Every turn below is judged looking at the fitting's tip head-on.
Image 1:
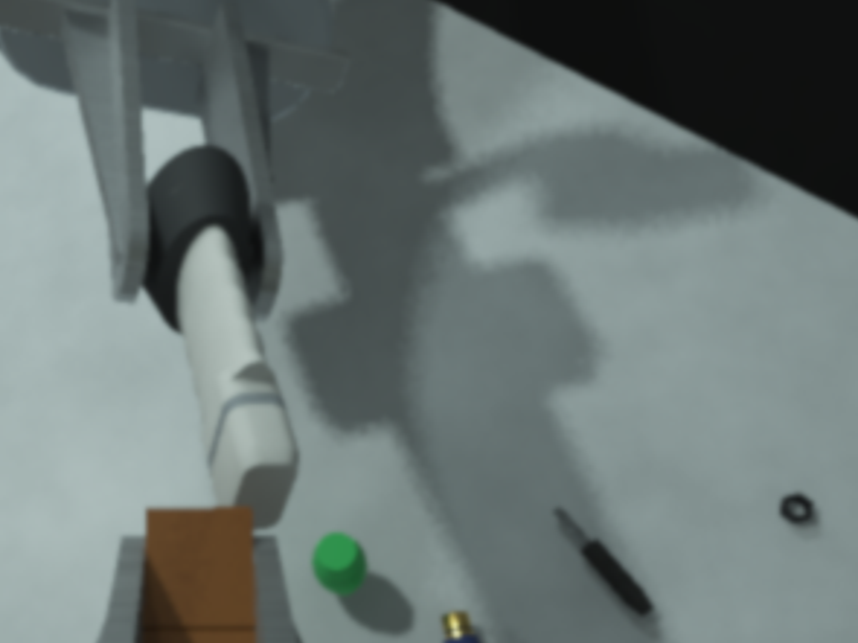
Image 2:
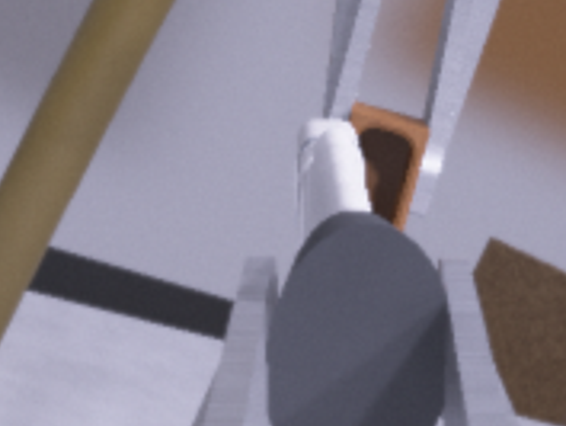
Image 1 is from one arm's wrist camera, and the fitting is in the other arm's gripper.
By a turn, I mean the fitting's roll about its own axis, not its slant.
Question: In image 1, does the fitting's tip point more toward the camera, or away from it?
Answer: toward
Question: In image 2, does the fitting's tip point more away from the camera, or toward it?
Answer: away
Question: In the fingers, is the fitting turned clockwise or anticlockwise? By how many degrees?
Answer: anticlockwise, 3.7 deg
